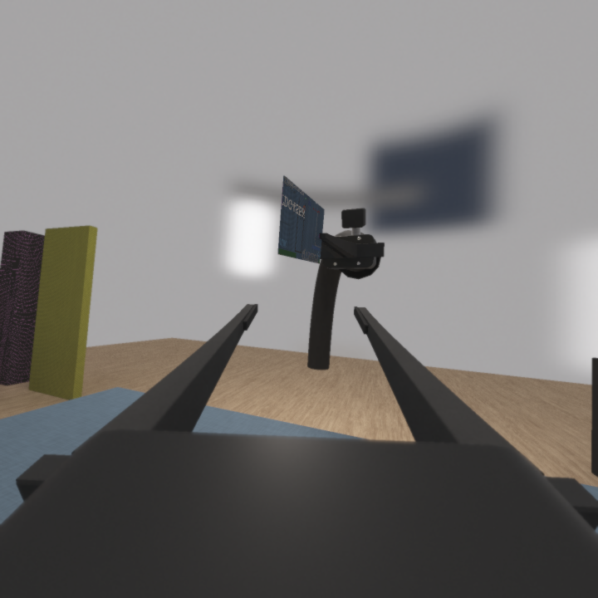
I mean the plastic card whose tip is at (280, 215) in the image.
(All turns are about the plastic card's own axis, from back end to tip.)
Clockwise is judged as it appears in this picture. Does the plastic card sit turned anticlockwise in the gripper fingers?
No
